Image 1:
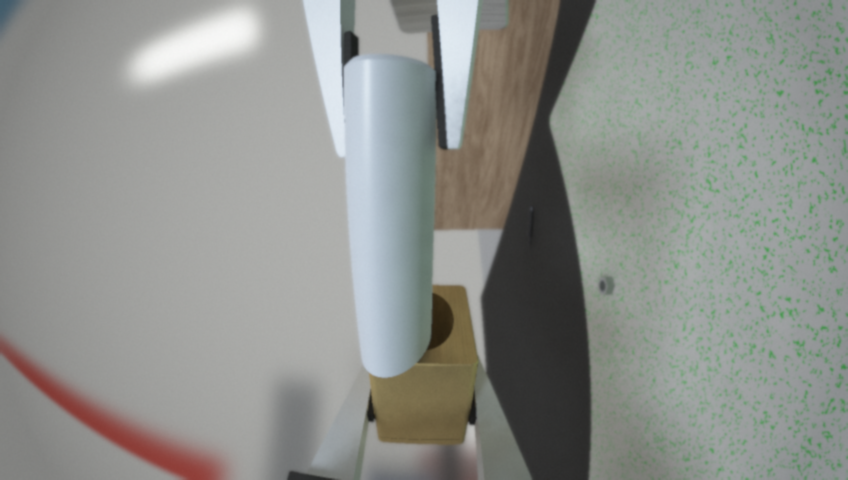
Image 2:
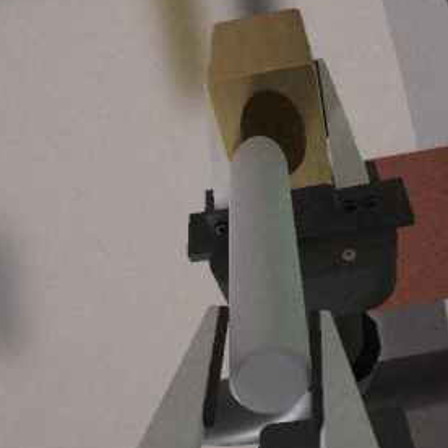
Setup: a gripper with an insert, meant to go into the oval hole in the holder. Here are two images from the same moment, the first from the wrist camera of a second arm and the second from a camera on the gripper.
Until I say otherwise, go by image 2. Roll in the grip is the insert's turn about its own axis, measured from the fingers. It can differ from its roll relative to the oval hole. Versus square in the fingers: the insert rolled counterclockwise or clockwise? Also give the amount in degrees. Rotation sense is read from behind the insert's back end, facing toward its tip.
0 degrees
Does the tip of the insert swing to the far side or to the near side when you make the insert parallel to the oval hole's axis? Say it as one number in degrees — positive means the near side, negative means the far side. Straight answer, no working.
0
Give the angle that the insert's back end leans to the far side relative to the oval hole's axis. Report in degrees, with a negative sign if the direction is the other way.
0
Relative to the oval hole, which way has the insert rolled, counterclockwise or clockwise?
clockwise
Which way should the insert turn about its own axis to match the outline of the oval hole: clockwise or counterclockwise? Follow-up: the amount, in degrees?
12 degrees counterclockwise
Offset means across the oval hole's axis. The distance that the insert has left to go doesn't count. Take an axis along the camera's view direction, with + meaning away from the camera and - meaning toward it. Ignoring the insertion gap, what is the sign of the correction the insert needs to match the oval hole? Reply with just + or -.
-
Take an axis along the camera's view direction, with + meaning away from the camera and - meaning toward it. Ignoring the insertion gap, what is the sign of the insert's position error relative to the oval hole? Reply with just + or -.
+
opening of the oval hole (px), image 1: (424, 317)
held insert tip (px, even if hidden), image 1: (397, 342)
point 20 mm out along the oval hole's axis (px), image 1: (425, 256)
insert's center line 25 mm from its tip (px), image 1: (395, 257)
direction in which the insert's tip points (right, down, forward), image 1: [-0.01, 0.93, 0.36]
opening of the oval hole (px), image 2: (273, 136)
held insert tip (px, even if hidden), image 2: (258, 175)
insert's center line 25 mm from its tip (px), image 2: (262, 238)
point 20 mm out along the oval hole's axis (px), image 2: (278, 184)
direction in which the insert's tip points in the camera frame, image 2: [-0.05, -0.58, 0.81]
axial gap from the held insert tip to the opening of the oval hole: 0.1 mm
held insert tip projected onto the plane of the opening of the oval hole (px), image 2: (258, 174)
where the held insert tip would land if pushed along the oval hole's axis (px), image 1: (397, 342)
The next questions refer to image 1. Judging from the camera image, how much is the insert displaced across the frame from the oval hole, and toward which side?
7.6 mm toward the left
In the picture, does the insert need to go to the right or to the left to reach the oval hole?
It needs to go to the right.
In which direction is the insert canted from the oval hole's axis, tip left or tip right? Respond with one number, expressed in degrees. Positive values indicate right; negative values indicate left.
0
